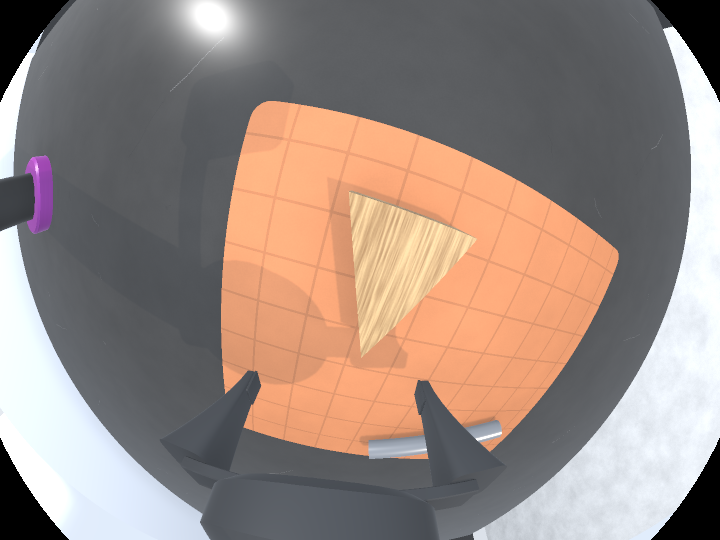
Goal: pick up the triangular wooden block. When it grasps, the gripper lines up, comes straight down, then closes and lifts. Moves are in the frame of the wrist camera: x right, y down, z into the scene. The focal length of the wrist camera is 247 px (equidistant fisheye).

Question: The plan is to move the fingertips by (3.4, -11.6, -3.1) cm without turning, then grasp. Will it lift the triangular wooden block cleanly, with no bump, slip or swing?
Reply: No.

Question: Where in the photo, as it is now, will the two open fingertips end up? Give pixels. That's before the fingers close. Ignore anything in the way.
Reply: (300, 151) and (498, 168)

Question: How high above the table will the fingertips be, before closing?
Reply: 1.1 cm

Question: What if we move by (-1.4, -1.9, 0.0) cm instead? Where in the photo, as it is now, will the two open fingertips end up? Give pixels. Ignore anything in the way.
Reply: (235, 346) and (393, 357)
